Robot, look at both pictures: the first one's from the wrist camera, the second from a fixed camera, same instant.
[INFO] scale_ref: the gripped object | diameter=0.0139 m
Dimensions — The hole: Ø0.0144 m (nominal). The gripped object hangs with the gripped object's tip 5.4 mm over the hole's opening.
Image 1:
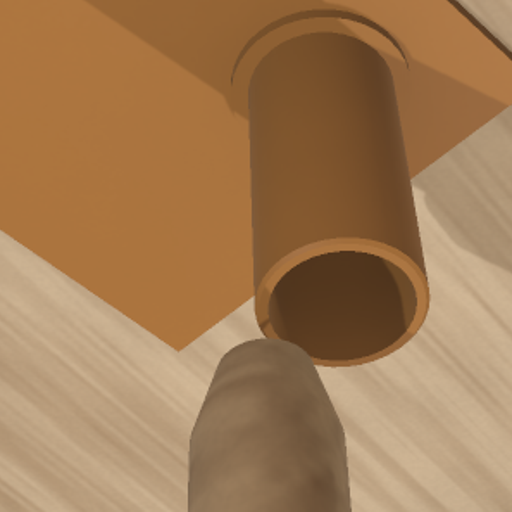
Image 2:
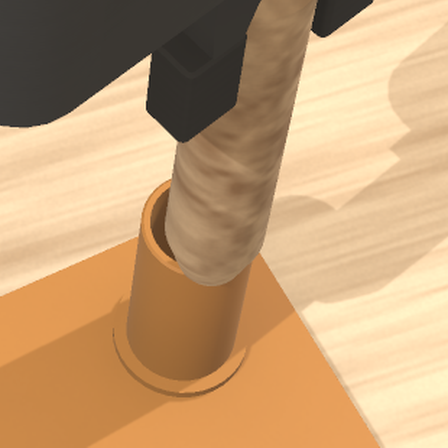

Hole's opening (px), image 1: (342, 307)
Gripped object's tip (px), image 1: (265, 374)
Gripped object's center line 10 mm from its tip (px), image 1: (268, 458)
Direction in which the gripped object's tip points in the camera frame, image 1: [-0.06, -0.54, 0.84]
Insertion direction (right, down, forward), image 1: [-0.07, -0.54, 0.84]
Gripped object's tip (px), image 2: (209, 256)
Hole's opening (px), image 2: (199, 223)
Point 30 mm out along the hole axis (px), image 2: (218, 118)
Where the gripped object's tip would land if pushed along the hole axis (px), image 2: (206, 274)
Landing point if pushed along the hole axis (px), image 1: (264, 332)

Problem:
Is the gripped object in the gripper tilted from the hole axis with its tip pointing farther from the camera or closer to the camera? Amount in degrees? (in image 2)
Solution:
0°

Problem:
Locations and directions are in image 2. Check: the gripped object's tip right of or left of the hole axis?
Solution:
Right

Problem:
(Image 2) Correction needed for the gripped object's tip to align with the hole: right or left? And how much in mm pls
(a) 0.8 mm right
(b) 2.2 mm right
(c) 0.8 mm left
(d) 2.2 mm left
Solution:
d

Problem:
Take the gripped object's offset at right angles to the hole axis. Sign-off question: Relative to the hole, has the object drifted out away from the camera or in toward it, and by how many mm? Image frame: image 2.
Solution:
In toward the camera, 7.8 mm

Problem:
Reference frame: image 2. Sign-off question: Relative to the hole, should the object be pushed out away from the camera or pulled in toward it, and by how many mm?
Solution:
Out away from the camera, 7.8 mm
